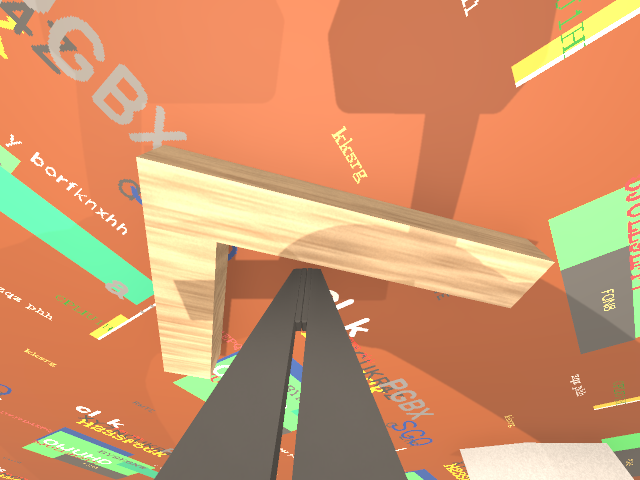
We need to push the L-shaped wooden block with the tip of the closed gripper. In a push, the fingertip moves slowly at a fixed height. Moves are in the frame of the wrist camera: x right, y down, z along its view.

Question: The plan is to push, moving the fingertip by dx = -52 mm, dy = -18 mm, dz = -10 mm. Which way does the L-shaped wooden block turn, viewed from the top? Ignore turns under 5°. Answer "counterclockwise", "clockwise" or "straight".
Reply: straight

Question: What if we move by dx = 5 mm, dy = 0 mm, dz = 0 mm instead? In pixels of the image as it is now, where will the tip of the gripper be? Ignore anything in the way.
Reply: (320, 272)

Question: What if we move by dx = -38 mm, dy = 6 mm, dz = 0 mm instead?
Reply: (220, 285)
